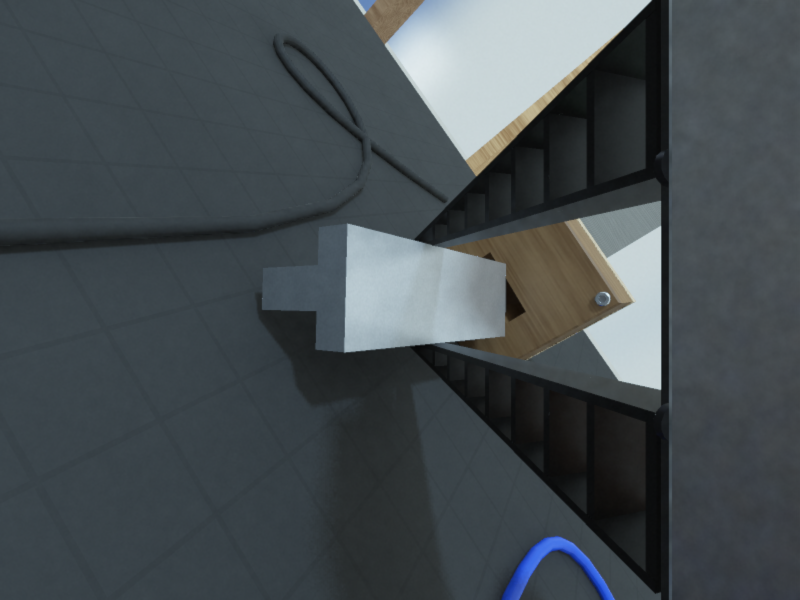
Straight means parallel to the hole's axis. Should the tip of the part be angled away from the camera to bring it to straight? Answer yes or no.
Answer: yes
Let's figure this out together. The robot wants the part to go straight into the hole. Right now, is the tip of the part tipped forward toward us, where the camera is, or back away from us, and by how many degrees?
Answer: Forward toward us, 2.2 degrees.
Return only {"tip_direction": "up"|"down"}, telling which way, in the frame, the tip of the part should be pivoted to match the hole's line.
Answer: {"tip_direction": "up"}
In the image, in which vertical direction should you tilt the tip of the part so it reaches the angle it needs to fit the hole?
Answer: Up
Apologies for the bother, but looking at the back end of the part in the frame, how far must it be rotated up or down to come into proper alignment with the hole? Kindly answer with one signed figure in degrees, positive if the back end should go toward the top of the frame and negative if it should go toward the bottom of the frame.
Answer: -2.4°
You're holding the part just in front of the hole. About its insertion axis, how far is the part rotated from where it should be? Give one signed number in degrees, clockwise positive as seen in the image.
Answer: +31.4°
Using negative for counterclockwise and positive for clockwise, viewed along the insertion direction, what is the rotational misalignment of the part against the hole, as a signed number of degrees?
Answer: +31.4°
